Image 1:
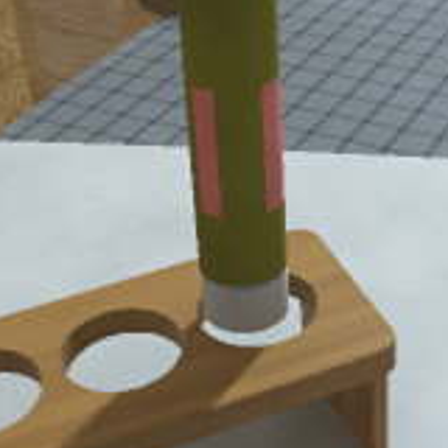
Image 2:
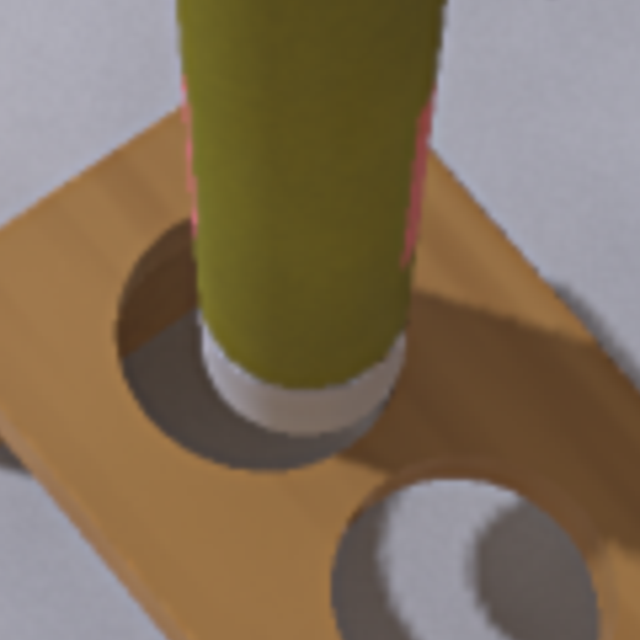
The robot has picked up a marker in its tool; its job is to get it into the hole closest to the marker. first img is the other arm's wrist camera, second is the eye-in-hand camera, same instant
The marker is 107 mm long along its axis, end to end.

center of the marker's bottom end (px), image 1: [246, 312]
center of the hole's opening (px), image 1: [257, 305]
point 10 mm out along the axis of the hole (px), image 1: [252, 264]
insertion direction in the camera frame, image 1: [0.07, 0.81, 0.58]
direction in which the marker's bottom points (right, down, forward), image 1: [0.04, 0.87, 0.49]
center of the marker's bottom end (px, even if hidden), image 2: [303, 344]
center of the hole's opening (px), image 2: [259, 335]
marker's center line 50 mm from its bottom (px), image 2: [310, 33]
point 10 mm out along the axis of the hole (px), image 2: [273, 286]
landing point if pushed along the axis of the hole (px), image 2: [302, 349]
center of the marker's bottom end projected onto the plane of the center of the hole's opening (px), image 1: [246, 316]
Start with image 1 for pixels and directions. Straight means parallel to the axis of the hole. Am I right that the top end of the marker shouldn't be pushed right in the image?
Yes
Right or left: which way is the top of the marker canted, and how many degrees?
Right, 2.6 degrees
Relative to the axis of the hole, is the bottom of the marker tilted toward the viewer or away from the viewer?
toward
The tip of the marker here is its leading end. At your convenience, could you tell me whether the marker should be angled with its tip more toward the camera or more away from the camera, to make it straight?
Away
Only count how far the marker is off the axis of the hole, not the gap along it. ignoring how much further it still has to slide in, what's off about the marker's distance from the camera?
it's too close
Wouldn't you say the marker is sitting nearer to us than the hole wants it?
Yes
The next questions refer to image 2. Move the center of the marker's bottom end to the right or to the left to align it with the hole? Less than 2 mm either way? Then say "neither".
left
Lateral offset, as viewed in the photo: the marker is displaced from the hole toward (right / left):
Right
